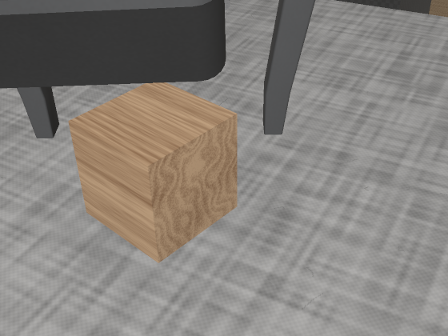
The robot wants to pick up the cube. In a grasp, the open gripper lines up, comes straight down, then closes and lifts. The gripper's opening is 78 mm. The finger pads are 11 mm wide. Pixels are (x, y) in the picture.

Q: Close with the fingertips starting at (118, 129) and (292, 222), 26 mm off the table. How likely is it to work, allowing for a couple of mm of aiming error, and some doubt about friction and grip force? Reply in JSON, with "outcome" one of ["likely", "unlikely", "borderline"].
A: {"outcome": "borderline"}
